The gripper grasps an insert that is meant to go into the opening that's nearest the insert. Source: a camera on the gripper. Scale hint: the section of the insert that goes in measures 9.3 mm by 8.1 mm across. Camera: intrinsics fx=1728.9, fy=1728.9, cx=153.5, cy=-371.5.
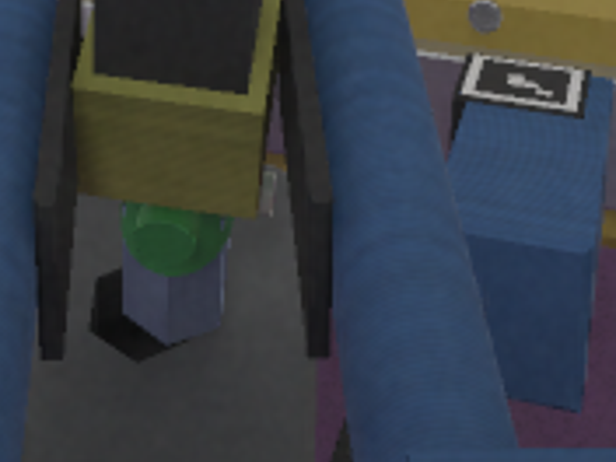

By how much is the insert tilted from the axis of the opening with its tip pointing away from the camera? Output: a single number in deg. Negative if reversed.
-3
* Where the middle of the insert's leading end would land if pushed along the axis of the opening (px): (175,319)
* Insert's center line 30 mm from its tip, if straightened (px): (176,67)
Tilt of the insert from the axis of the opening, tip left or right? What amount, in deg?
Left, 1°
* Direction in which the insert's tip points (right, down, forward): [-0.01, 0.83, 0.56]
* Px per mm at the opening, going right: 11.7
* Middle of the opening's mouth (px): (142,308)
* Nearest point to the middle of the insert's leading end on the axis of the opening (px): (142,286)
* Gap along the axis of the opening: 3.2 mm
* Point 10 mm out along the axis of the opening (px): (141,239)
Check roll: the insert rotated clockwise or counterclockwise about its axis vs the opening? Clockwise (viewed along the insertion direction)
Clockwise
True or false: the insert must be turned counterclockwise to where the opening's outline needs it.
True
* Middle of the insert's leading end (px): (175,298)
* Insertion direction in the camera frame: [0.01, 0.80, 0.60]
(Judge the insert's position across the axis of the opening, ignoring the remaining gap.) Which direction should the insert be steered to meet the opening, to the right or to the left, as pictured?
It should be steered to the left.
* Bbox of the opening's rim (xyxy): [89, 259, 194, 360]
